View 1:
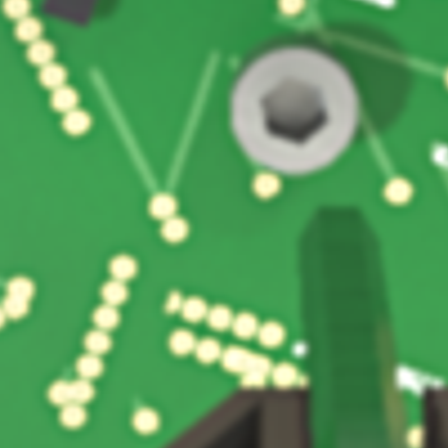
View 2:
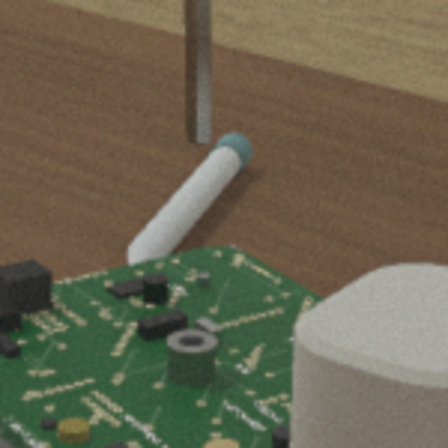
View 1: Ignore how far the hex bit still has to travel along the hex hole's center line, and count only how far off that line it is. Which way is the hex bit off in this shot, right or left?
It's off to the right.
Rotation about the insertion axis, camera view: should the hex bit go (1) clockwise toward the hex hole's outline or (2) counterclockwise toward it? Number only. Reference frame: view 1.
1
